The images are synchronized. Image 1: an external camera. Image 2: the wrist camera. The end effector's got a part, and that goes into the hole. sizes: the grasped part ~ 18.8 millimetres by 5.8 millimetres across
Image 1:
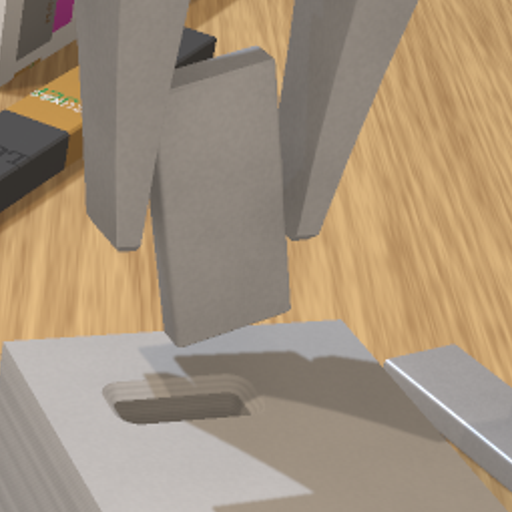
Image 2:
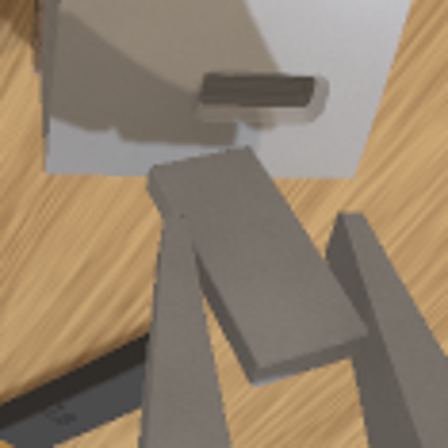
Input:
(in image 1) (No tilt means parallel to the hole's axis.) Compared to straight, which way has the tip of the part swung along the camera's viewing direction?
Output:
Away from the camera
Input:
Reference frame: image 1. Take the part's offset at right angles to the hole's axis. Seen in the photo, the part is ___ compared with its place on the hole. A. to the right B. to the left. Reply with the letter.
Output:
A
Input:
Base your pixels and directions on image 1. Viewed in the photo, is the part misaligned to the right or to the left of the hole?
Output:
Right
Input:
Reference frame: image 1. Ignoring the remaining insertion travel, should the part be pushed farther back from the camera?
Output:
No.
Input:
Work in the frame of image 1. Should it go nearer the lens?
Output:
Yes
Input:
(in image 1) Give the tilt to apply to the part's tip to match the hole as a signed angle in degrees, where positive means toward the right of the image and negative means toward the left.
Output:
-14°
